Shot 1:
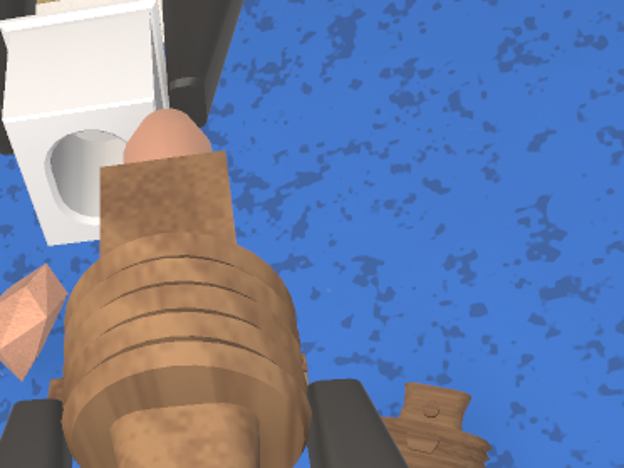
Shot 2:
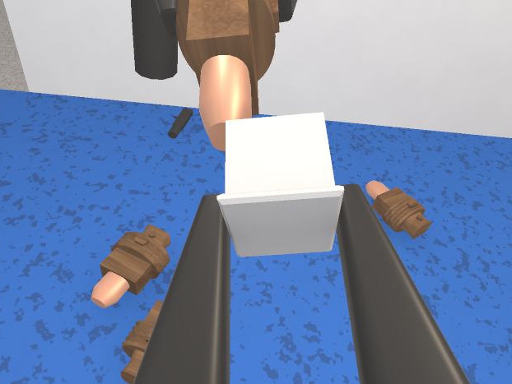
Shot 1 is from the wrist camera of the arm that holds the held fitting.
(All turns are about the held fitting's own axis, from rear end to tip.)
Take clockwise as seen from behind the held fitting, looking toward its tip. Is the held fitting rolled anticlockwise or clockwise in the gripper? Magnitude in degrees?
anticlockwise, 3.4°

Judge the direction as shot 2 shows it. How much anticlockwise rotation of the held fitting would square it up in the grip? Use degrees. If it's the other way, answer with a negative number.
3.4

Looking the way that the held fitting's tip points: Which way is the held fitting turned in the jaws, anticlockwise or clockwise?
anticlockwise

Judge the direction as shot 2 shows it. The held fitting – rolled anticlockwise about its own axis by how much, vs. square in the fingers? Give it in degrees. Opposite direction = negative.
-3.4
